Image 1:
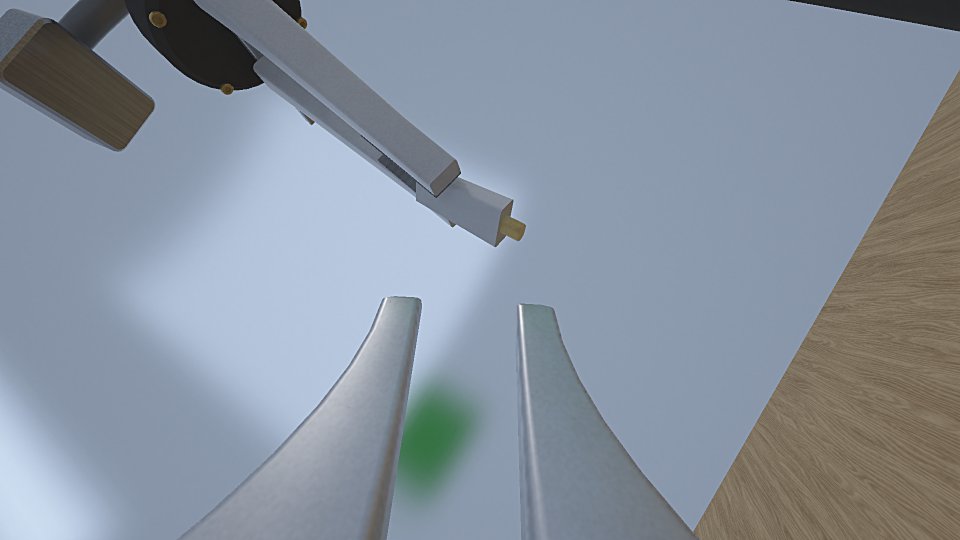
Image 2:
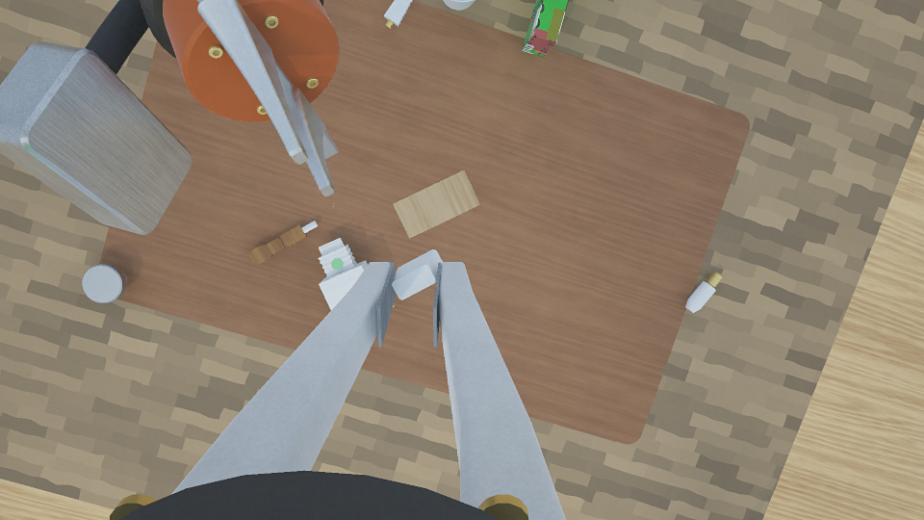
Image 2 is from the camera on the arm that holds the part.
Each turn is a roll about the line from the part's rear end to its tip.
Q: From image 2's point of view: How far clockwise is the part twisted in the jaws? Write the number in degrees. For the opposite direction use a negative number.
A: -27.9
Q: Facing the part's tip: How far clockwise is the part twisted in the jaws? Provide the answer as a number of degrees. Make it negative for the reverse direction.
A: 27.9
